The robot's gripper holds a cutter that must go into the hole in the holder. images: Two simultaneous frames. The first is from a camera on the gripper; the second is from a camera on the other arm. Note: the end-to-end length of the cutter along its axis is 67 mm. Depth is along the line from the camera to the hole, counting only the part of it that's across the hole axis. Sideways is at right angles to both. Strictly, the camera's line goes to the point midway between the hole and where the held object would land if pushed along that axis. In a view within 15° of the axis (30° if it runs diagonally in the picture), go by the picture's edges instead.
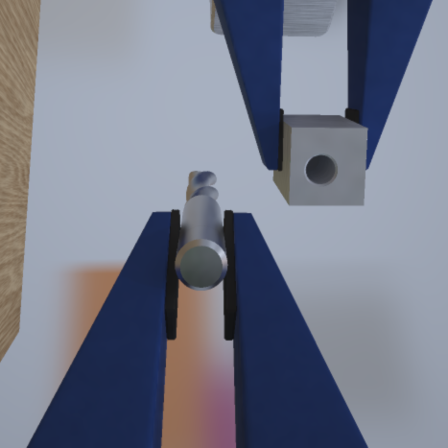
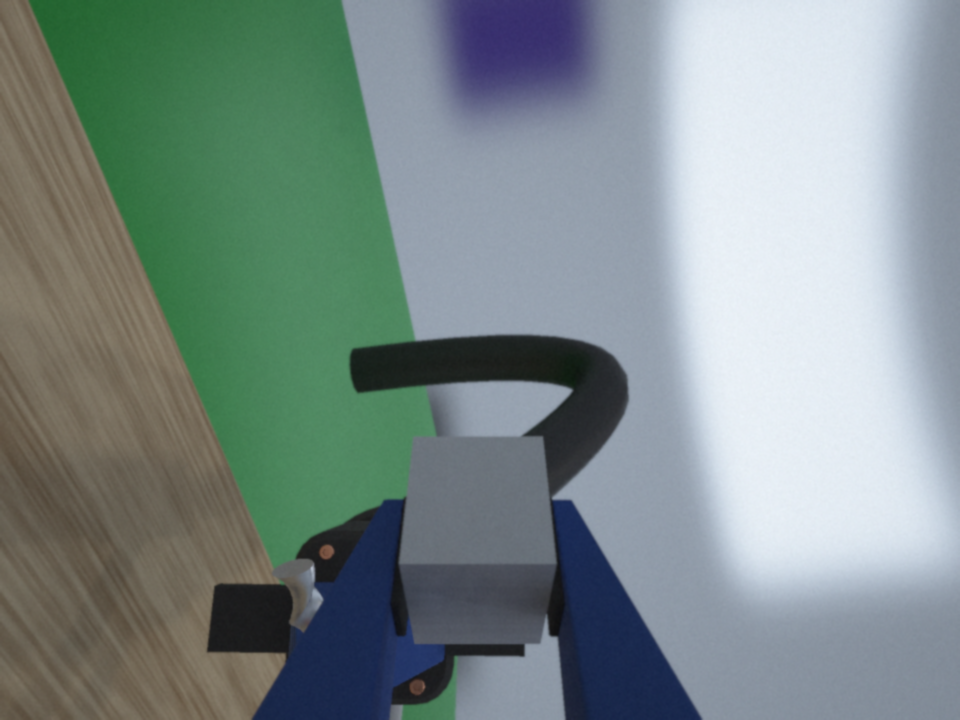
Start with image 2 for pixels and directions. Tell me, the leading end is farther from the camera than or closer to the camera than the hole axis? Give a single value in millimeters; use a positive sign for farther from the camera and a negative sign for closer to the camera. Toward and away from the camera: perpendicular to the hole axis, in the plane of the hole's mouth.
13.1
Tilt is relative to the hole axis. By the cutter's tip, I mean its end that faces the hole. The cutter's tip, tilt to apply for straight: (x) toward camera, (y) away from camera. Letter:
x
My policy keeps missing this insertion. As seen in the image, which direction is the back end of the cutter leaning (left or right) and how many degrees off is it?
Left, 3.0 degrees
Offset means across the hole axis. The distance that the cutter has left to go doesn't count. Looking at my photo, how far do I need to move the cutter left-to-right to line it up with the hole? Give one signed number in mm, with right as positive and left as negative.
+29.3 mm
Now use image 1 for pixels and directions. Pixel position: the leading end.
[202, 178]
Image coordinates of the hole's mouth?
[321, 170]
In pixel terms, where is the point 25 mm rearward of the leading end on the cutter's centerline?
[202, 199]
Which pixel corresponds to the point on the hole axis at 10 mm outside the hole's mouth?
[330, 179]
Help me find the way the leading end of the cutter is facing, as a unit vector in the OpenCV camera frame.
[-0.01, -0.04, 1.00]
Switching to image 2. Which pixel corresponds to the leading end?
[292, 568]
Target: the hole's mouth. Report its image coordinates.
[467, 576]
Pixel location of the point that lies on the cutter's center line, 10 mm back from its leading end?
[301, 595]
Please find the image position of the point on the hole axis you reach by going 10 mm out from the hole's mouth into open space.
[467, 600]
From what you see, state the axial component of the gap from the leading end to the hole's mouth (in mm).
1.2
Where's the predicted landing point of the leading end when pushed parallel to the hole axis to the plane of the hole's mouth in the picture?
[291, 564]
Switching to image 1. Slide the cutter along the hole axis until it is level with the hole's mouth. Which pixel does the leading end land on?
[202, 177]
